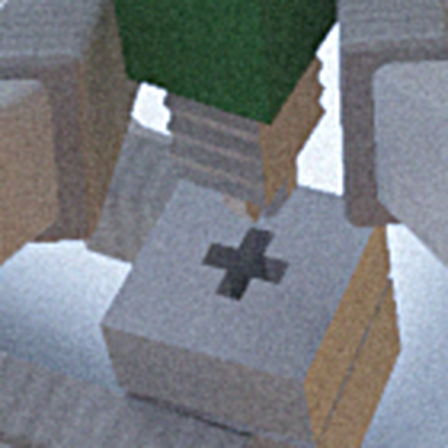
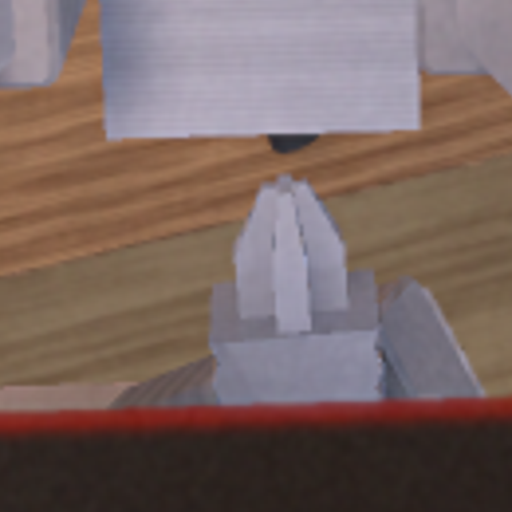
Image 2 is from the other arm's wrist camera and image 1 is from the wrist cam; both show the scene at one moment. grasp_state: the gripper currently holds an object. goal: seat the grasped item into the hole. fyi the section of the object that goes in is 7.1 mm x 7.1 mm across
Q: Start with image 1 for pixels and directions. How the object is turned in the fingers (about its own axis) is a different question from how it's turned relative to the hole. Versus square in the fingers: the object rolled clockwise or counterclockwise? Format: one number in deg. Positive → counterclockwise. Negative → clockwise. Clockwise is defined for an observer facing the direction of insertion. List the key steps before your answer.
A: Across its tip, its midline runs from (243, 204) to (274, 215)
Square in the fingers, that would run from (241, 210) to (275, 209)
So it's rolled about 26° clockwise
Answer: -26
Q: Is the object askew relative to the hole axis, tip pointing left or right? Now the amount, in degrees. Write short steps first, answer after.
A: Tip at (258, 209)
20 mm back along its center line: (240, 44)
If it were straight, that would be at (227, 48)
The difference has a component of 14.3 px right
At about 13.14 px/mm, that's 14.3 / 13.14 = 1.1 mm
Its rear end leans asin(1.1 / 20) = 3° that way, so its tip points left
Answer: Left, 3°
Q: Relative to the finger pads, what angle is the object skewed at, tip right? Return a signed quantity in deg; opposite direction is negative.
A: 0
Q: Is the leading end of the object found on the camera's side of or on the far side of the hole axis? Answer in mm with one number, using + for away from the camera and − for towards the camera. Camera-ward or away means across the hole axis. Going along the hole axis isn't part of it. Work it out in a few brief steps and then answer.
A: Image 1: tip at (258, 209), hole at (245, 263)
Image 2: tip at (285, 184), hole at (272, 81)
Let g be the gap along the axis, d the offset away from image 1's camera, and s the offset to the right in image 1
s ≈ 2.0 mm
In image 1 it looks 4.0 mm out along the axis: 0.6 g + 0.8 d - 0.01 s = 4.0
In image 2 it looks 6.6 mm out along the axis: 0.94 g + 0.2 d - 0.26 s = 6.6
Solving: g = 7.7 mm, d = -0.8 mm
Answer: -0.8
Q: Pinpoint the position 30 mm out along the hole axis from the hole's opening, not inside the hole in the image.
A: (195, 26)
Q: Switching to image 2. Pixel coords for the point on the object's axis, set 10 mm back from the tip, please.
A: (295, 326)
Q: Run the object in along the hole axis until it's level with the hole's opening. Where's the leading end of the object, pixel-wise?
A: (280, 70)
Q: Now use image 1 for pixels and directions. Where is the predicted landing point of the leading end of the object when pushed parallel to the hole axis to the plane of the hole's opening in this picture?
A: (269, 265)
